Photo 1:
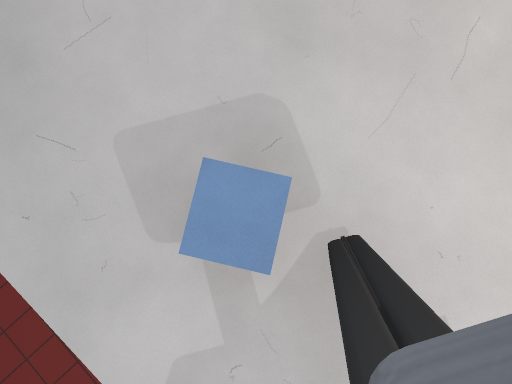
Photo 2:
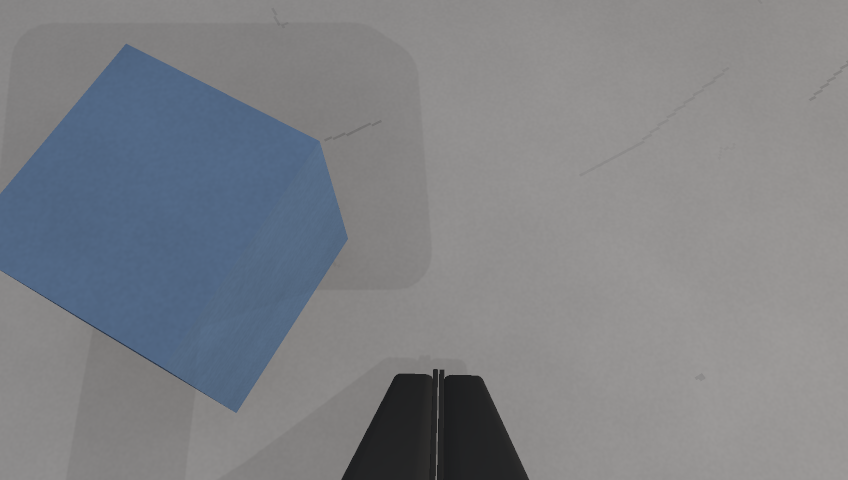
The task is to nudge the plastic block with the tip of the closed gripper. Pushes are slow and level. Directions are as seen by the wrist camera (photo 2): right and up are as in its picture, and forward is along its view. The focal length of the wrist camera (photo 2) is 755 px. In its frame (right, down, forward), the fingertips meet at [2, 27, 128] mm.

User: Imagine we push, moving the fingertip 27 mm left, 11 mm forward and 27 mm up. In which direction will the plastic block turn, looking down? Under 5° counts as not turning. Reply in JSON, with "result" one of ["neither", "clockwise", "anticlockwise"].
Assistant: {"result": "anticlockwise"}
